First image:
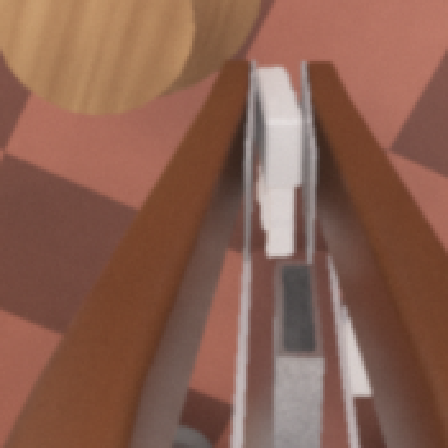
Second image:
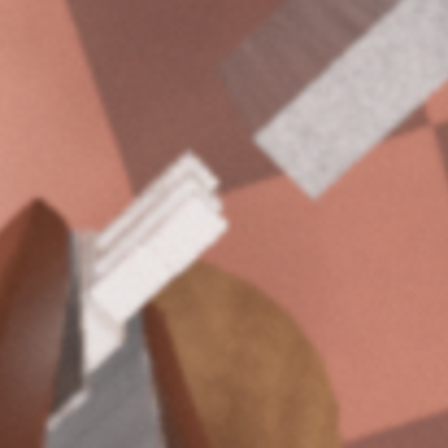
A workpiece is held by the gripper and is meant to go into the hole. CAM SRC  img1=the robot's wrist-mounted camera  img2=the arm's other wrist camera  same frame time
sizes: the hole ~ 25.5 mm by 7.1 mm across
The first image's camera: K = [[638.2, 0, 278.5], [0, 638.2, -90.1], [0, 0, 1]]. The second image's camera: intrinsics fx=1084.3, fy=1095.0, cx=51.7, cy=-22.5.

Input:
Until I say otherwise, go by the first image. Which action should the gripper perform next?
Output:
Turn the workpiece 8° clockwise, as seen from its back end. Shift the workpiece 6.2 mm right and 11.9 mm towards the camera. Then guide it straight in.
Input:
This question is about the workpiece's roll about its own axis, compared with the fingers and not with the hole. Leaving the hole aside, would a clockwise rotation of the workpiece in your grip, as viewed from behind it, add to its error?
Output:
No
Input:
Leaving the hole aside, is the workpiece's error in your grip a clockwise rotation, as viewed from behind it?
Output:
No
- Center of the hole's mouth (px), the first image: (297, 304)
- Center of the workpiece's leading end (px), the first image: (274, 224)
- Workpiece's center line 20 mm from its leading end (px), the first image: (275, 151)
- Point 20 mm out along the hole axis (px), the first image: (300, 228)
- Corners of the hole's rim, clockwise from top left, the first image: (281, 264), (309, 264), (316, 351), (283, 351)
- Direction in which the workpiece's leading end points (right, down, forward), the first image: [-0.02, 0.98, 0.19]
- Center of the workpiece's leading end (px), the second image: (206, 186)
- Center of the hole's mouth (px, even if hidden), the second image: (258, 127)
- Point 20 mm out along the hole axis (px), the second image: (142, 234)
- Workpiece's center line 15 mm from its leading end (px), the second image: (128, 258)
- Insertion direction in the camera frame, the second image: [0.71, -0.69, -0.13]
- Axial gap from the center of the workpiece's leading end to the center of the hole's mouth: 11.8 mm
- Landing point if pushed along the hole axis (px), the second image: (269, 127)
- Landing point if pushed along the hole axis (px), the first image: (273, 266)
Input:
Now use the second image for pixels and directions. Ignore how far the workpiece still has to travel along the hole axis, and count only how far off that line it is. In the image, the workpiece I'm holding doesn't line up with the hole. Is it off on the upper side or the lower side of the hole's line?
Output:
lower
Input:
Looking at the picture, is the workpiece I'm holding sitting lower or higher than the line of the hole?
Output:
lower
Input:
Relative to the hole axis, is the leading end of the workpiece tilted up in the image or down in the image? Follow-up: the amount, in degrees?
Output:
0°
